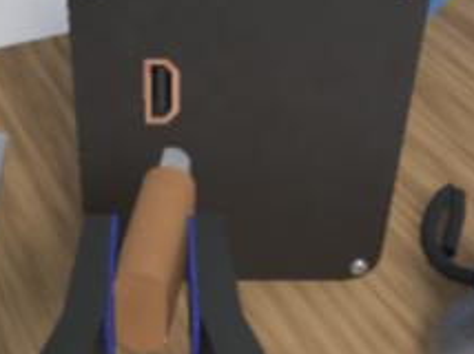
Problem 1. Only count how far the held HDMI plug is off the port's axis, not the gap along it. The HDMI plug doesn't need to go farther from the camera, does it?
Yes, it does.
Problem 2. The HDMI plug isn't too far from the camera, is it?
No, it isn't.
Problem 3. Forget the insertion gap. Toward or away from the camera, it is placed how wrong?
Too much toward the camera
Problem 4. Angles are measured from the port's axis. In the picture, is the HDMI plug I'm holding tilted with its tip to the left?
No
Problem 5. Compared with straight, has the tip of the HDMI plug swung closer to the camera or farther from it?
farther
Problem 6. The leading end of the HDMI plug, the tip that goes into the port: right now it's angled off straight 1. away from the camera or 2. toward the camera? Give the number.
1
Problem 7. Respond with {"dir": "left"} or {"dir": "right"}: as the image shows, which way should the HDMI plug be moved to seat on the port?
{"dir": "left"}
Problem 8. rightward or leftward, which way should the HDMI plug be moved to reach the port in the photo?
leftward
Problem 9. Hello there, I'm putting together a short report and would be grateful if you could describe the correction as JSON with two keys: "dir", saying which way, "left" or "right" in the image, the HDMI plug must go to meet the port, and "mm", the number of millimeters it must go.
{"dir": "left", "mm": 3.1}
